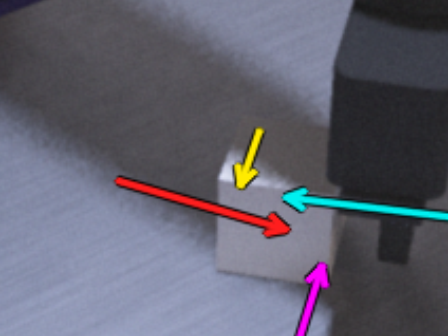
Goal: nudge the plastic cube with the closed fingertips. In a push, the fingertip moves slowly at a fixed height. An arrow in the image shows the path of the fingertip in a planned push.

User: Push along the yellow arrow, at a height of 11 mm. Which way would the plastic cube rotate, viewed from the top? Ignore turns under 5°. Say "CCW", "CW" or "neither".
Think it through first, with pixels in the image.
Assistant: The push goes from (259, 130) to (240, 185).
In the image, it goes mostly down.
The center of mass is at (284, 200). Projected to the push's height, it's at (283, 216).
The push's line passes left of the center of mass.
Pushing down, left of the center of mass, turns it counterclockwise.
Answer: CCW
